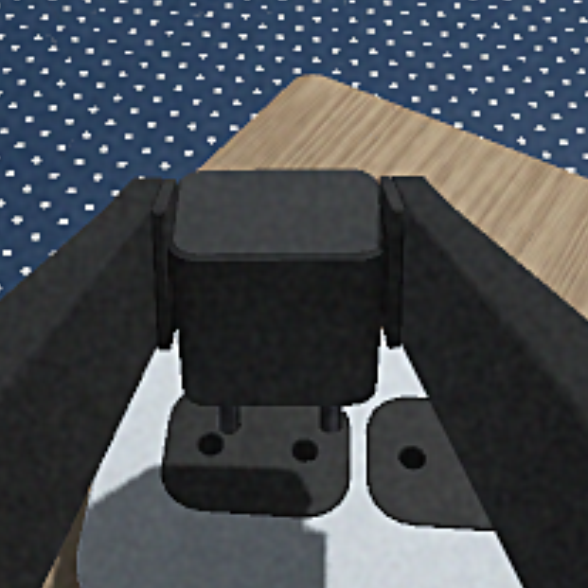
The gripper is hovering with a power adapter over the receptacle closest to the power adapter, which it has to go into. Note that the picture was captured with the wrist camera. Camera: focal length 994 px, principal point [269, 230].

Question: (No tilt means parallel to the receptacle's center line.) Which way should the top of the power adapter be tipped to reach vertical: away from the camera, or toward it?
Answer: toward

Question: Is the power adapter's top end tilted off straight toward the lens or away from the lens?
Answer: Away from the lens, 7 degrees.

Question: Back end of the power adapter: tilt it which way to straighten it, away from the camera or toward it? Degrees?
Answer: Toward the camera, 7°

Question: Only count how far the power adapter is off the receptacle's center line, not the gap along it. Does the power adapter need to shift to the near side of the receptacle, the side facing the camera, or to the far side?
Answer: far

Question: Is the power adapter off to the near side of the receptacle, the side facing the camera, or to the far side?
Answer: near

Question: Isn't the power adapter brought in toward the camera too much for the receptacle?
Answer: Yes

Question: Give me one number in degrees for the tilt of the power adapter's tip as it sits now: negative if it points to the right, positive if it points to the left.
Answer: -2°

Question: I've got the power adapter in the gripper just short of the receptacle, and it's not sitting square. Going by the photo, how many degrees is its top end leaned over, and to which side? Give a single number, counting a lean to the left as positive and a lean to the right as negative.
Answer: 2°

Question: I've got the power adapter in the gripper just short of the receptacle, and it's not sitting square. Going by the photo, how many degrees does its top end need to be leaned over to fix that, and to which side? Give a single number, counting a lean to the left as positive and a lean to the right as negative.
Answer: -2°

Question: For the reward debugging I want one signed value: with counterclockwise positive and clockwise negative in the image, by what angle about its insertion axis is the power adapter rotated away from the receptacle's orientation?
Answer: 4°

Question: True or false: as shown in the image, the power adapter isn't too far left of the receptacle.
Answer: True
